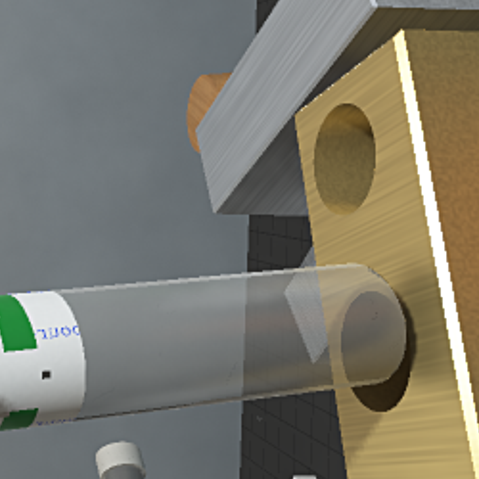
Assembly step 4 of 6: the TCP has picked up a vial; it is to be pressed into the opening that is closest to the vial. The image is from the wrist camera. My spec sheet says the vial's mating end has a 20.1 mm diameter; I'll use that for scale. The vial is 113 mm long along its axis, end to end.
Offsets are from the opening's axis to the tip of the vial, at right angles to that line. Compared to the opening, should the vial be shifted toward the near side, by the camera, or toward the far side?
Toward the far side, 5.0 mm.
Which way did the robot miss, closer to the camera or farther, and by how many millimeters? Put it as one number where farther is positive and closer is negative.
-5.0 mm
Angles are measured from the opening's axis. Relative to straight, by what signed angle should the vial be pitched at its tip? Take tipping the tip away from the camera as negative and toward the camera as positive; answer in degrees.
+10°
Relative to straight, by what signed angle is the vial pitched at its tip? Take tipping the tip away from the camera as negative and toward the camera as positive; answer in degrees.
-10°
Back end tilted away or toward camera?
toward
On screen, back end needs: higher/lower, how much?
Higher, 6°
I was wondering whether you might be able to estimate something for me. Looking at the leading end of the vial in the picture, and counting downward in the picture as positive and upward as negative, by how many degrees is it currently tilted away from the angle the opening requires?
-6°
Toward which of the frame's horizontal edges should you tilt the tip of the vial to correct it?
Toward the bottom edge
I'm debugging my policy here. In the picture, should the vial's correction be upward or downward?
Downward
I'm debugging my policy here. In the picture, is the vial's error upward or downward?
Upward
